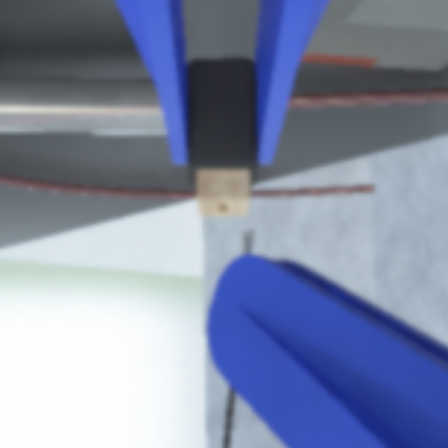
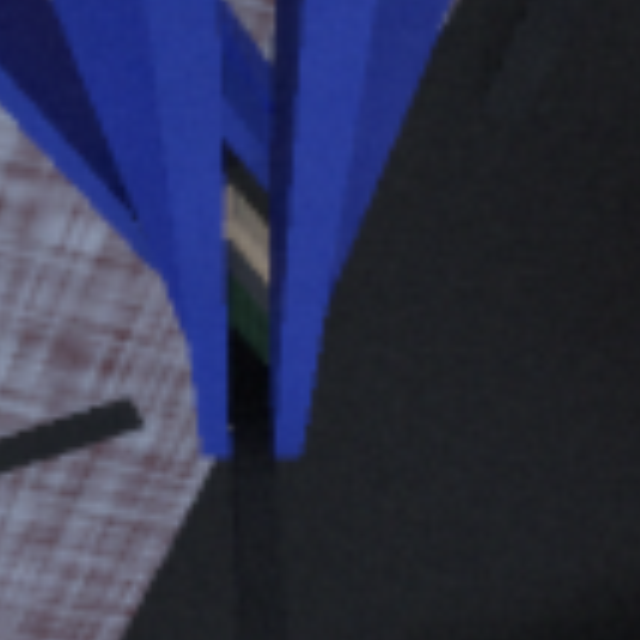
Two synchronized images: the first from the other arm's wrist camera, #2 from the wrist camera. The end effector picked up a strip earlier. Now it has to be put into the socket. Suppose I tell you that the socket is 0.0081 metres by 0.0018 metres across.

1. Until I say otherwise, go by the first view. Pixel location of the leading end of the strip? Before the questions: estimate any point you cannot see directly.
(248, 231)
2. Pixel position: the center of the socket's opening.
(223, 208)
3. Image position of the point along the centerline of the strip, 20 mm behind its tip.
(235, 355)
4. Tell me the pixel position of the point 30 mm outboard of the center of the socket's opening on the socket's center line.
(226, 388)
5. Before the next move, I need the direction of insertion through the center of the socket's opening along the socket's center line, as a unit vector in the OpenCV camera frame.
[-0.02, -0.98, 0.19]
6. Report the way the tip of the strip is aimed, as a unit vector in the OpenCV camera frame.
[0.11, -0.99, 0.10]
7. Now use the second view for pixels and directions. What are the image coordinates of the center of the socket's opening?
(241, 292)
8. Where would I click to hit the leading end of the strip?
(245, 265)
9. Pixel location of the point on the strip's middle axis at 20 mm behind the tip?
(253, 444)
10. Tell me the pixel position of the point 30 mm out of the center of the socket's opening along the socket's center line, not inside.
(272, 526)
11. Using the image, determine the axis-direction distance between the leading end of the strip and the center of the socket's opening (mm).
5.1
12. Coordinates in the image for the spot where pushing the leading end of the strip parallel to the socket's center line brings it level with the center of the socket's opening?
(240, 229)
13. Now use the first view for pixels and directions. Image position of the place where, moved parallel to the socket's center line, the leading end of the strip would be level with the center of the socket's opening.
(248, 201)
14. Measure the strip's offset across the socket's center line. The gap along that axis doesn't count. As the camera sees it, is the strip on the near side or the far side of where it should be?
the near side
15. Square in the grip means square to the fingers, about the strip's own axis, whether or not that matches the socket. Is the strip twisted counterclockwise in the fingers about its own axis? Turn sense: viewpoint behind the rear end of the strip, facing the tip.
Yes
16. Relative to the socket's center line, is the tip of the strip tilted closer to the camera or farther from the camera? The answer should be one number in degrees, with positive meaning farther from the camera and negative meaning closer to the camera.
-5
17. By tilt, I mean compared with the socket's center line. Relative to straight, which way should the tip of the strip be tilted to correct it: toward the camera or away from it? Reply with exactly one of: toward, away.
away
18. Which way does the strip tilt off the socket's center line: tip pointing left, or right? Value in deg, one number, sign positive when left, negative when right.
-7
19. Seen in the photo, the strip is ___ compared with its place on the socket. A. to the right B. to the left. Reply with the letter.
A
